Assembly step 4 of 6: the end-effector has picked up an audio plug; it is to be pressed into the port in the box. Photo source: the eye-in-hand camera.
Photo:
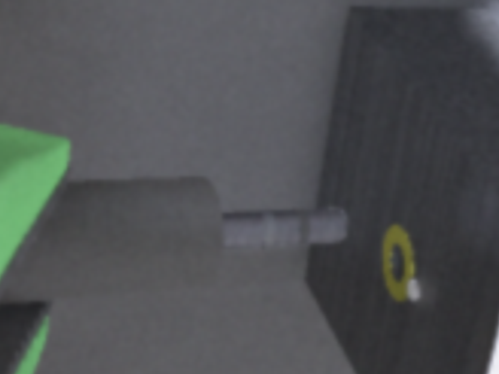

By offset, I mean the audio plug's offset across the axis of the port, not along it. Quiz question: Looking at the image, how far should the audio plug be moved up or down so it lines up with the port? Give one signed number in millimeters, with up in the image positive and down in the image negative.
-4 mm
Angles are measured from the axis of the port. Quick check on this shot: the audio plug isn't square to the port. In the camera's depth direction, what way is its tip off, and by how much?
Away from the camera, 4°
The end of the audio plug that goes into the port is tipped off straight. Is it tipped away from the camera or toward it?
away
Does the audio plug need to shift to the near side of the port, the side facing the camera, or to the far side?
far
